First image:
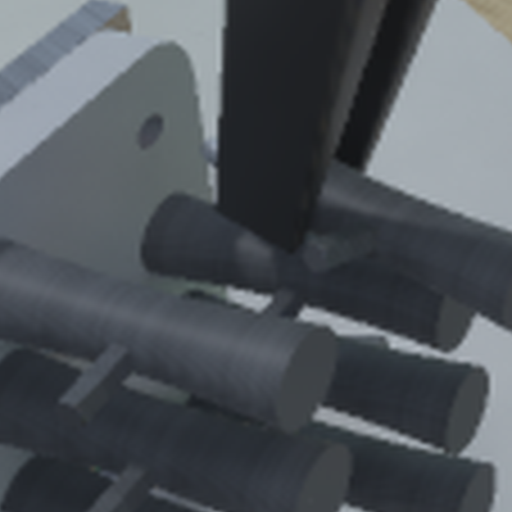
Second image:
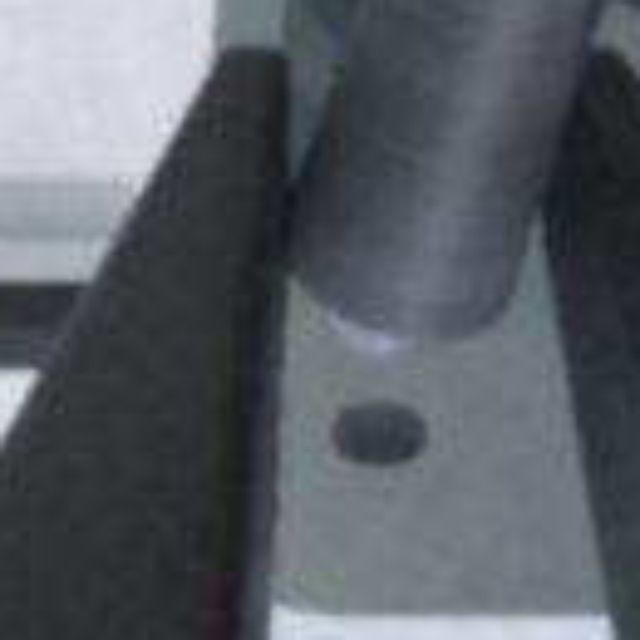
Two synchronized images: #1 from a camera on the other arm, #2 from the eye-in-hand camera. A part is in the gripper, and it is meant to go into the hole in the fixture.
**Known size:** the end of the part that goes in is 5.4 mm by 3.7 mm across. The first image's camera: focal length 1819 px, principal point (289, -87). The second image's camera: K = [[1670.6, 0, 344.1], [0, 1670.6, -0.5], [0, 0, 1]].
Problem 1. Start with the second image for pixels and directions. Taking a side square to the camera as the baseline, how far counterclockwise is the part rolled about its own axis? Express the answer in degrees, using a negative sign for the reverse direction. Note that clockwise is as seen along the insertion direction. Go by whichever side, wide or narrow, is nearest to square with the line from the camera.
-1
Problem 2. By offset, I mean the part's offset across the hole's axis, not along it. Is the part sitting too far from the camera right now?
Yes
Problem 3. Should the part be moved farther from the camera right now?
No
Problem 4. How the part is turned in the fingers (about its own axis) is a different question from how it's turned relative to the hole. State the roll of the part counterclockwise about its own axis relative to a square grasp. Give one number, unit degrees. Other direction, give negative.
-17
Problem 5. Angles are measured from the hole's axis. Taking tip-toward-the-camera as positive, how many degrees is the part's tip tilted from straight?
3 degrees
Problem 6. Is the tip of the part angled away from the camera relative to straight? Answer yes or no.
no
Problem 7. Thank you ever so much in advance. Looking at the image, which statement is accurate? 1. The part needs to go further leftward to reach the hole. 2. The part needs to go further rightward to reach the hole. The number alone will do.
2
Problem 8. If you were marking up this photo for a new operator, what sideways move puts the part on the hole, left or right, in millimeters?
Right, 0.8 mm
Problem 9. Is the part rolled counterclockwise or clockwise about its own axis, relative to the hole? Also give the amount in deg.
17° clockwise
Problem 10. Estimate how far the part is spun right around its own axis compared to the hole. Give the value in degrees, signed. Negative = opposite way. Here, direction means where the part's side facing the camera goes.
-17
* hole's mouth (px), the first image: (150, 131)
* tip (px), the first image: (208, 146)
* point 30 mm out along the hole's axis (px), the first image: (350, 175)
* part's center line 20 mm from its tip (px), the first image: (326, 198)
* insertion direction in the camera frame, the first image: [-0.86, -0.13, 0.49]
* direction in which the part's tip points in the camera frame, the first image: [-0.76, -0.24, 0.61]
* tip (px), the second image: (367, 337)
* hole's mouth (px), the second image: (379, 432)
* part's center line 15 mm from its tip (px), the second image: (429, 156)
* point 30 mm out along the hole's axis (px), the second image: (389, 87)
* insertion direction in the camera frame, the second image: [0.00, 0.71, 0.71]
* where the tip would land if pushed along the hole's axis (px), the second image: (366, 419)
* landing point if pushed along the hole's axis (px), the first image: (154, 134)
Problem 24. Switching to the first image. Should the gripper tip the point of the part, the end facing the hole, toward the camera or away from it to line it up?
Toward the camera
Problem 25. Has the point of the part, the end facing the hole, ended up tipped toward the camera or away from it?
Away from it
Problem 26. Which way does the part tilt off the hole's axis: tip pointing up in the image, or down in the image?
up
